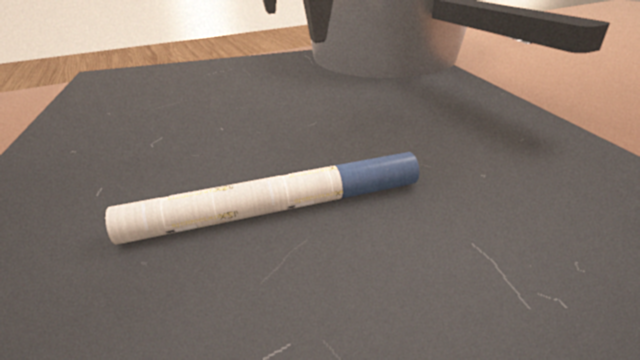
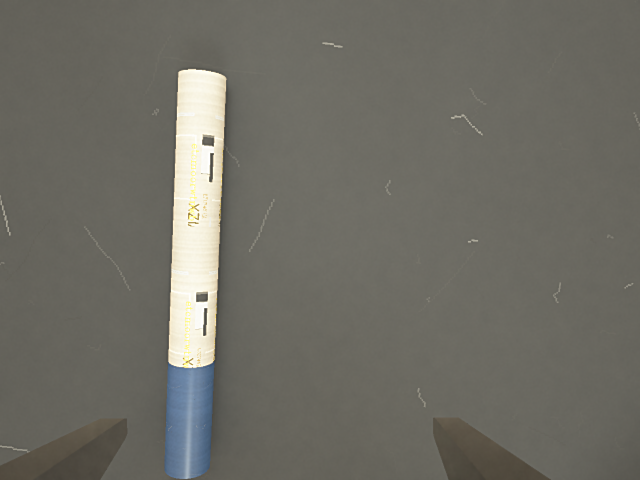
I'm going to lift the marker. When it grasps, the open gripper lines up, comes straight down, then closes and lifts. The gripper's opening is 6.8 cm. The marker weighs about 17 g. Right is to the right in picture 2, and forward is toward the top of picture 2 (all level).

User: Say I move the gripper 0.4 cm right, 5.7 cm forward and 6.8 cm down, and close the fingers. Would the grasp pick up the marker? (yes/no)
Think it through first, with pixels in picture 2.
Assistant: Open fingertips: [212, 180] and [404, 179]
Their height above the table: 0.6 cm
Way in: a finger hits the marker at [193, 174].
Answer: no
